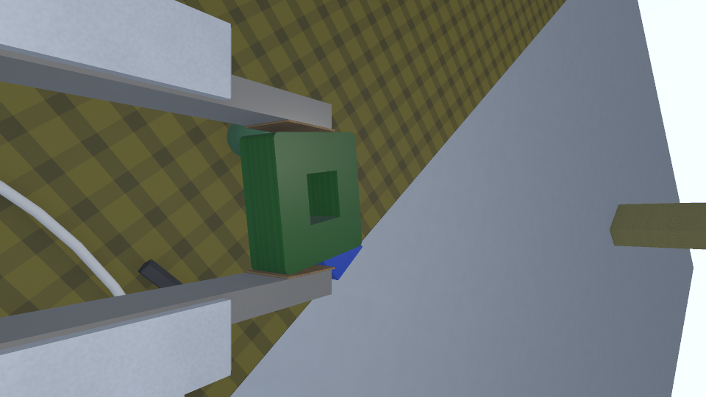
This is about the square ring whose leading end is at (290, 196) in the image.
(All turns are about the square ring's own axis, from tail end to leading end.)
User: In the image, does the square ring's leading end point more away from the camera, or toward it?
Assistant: Away
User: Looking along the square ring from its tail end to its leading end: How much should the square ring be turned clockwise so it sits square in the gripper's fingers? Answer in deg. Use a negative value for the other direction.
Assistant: 7
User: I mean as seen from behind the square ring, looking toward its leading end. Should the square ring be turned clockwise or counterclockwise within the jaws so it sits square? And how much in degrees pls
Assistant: Clockwise, 7 deg
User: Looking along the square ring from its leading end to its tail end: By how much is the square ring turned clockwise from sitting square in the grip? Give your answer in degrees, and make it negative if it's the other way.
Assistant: 7
